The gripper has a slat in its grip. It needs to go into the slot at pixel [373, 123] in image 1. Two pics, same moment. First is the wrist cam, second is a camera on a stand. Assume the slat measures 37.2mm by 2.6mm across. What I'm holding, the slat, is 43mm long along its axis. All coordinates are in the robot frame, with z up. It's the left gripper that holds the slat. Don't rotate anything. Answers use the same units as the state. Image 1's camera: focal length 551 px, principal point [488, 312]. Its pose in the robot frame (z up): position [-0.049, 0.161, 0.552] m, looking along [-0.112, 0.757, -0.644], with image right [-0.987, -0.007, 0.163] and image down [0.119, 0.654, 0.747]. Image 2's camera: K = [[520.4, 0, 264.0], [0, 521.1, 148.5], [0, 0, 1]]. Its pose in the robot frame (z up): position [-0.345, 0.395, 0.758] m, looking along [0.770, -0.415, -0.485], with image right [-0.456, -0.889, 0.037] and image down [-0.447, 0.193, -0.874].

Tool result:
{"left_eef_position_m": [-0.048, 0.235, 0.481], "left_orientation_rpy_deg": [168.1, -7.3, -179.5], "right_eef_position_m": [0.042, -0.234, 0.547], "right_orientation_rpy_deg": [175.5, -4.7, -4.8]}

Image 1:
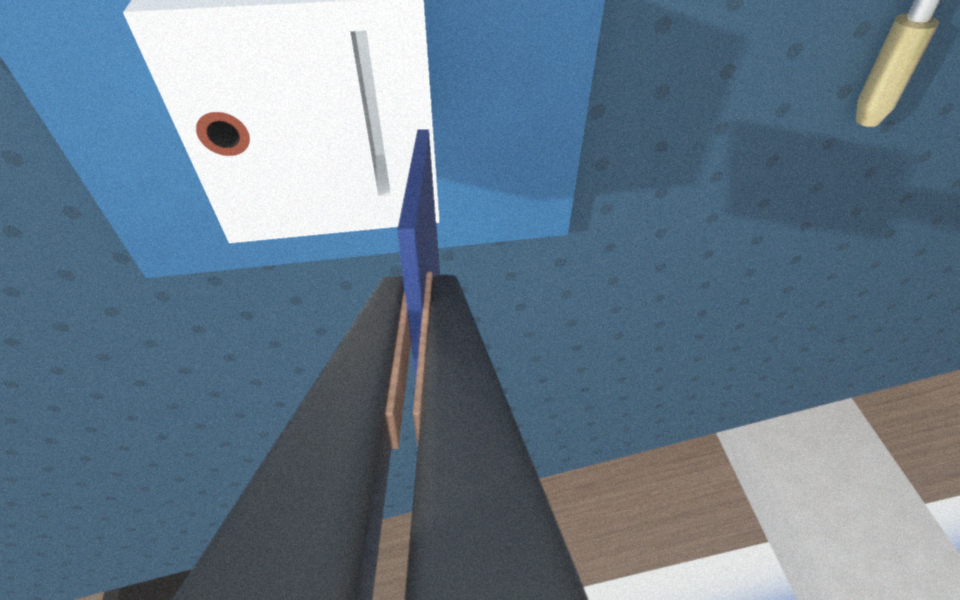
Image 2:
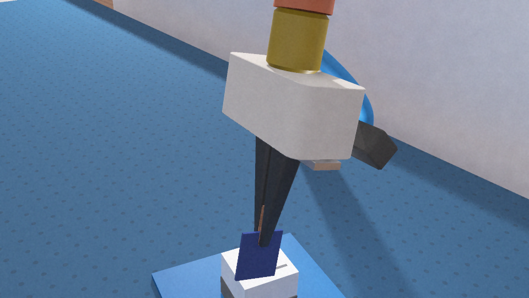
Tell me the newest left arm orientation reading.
[168.1, -7.3, -179.5]
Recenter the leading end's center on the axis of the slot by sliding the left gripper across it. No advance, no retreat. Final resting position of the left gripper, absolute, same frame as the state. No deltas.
[-0.038, 0.217, 0.481]
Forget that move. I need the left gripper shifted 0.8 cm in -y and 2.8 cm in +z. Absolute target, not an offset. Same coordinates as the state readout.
[-0.048, 0.227, 0.509]
